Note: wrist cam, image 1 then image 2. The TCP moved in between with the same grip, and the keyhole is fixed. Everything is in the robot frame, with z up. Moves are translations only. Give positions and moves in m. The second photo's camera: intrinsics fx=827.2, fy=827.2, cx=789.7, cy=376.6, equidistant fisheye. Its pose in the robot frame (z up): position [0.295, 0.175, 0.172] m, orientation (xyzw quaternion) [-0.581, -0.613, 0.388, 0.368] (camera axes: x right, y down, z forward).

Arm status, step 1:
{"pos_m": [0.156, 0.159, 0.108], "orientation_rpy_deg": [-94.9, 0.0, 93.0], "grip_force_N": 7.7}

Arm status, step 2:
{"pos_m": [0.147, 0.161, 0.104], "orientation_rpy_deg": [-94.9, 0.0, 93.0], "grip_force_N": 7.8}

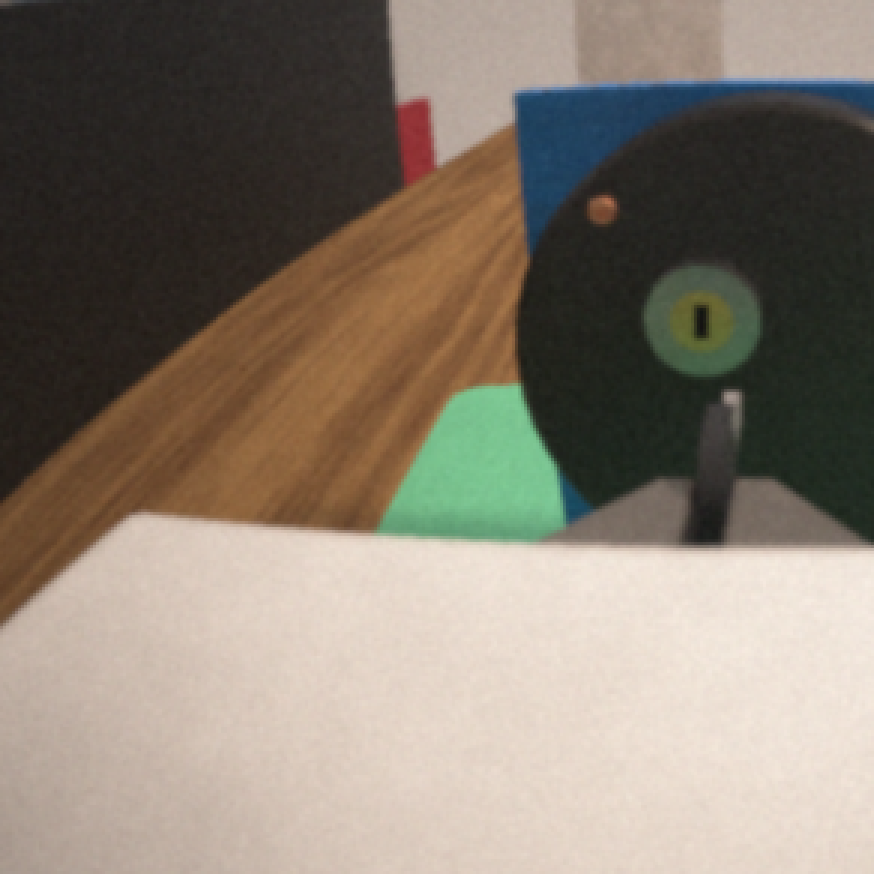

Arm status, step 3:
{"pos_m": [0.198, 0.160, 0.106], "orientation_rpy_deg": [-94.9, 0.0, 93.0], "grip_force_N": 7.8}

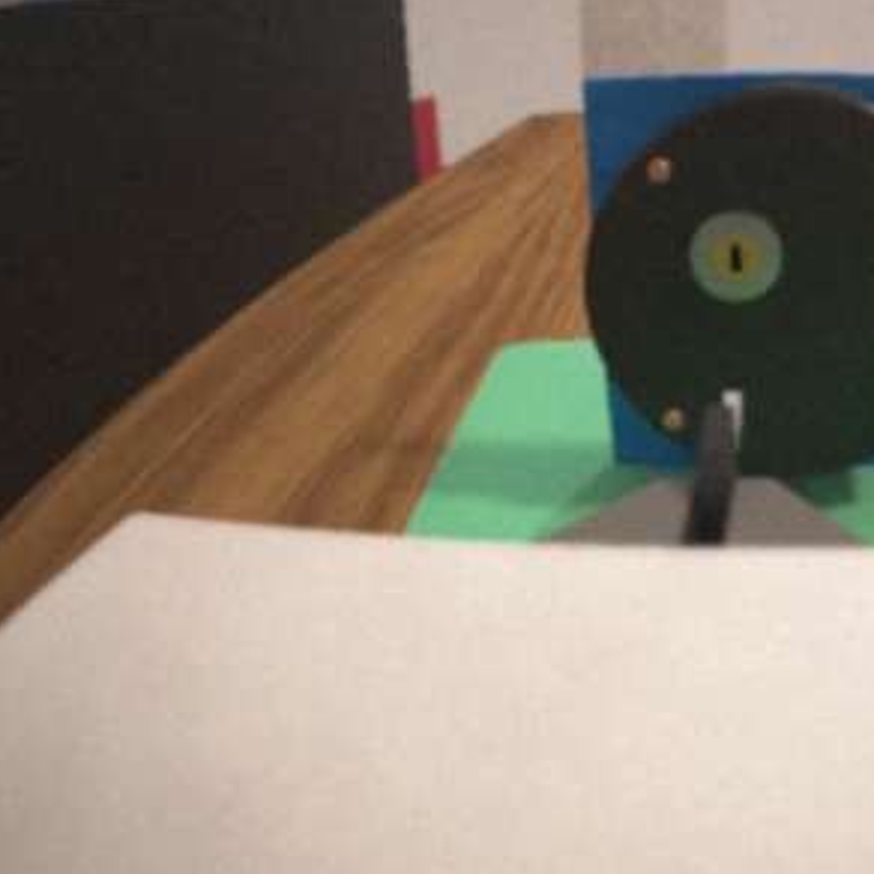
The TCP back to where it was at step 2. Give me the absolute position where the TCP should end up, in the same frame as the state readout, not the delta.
[0.147, 0.161, 0.104]

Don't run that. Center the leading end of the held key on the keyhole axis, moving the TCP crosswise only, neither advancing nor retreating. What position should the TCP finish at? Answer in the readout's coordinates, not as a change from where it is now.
[0.198, 0.156, 0.111]
